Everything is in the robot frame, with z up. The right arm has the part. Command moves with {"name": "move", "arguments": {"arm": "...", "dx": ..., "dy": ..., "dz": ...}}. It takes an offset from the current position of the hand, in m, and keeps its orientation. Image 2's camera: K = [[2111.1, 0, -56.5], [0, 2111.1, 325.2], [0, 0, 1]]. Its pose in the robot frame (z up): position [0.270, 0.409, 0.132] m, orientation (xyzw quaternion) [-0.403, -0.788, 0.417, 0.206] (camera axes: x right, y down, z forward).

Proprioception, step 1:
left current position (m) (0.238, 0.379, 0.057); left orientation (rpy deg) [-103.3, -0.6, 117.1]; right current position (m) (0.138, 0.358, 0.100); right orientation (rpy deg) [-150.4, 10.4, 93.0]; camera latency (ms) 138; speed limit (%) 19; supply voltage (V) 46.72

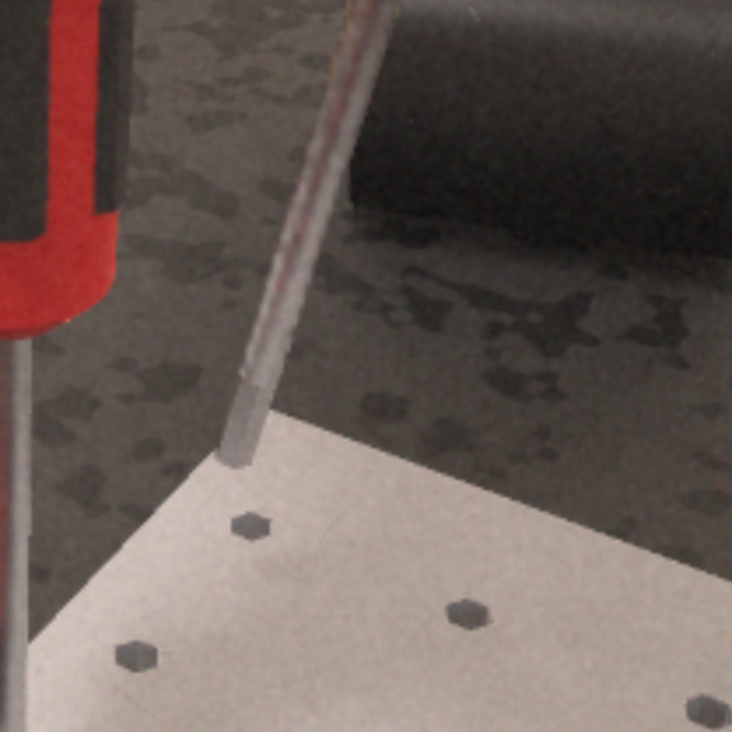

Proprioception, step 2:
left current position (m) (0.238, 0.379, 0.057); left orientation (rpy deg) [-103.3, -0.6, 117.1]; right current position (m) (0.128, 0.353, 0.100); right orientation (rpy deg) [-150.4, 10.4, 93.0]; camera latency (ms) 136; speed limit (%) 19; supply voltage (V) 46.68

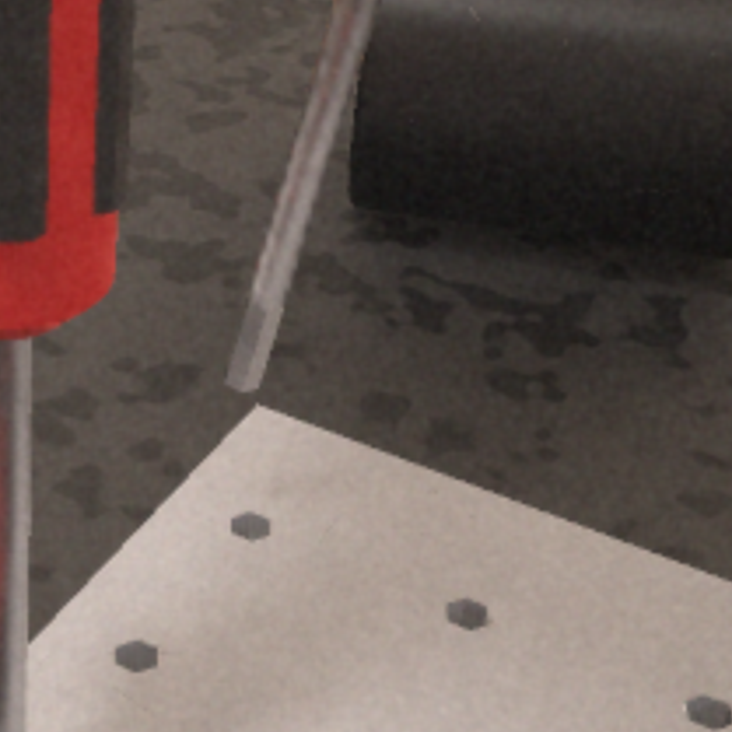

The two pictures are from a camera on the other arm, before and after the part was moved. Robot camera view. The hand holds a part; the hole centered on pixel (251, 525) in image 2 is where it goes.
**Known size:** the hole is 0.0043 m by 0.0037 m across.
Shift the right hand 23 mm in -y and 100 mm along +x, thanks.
{"name": "move", "arguments": {"arm": "right", "dx": 0.100, "dy": -0.023, "dz": 0.000}}
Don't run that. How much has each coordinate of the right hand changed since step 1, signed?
(-0.010, -0.005, 0.000)
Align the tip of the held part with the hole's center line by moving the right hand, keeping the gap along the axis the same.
{"name": "move", "arguments": {"arm": "right", "dx": 0.000, "dy": 0.002, "dz": 0.000}}
